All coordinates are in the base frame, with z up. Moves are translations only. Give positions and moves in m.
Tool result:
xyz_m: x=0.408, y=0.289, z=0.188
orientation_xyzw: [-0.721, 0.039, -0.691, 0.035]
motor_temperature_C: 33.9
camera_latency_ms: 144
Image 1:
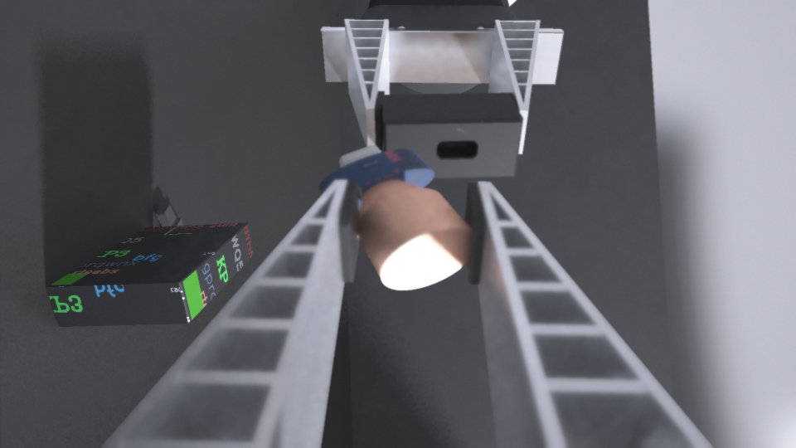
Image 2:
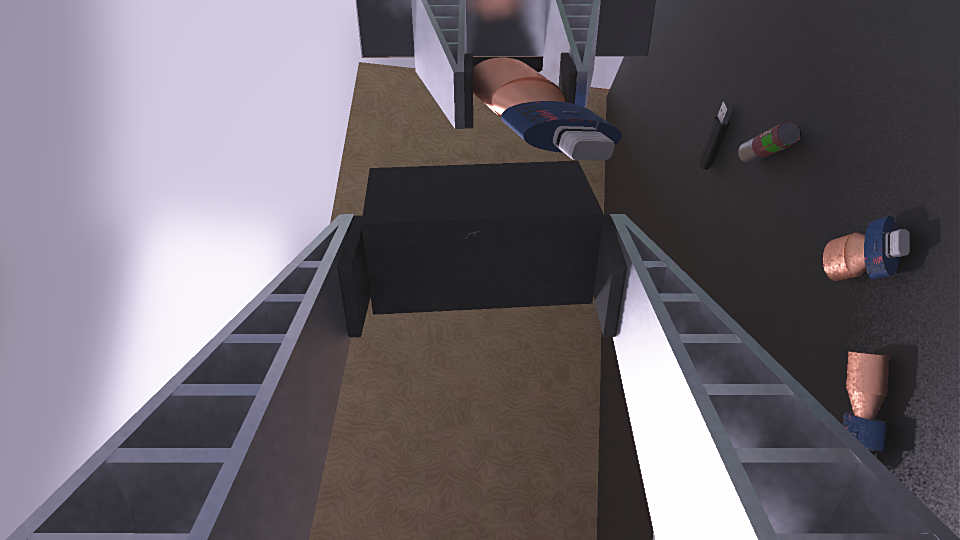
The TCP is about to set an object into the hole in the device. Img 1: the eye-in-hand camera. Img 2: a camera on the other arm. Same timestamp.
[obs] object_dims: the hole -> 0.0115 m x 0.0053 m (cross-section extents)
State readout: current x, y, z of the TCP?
x=0.408, y=0.289, z=0.188

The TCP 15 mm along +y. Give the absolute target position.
x=0.408, y=0.304, z=0.188
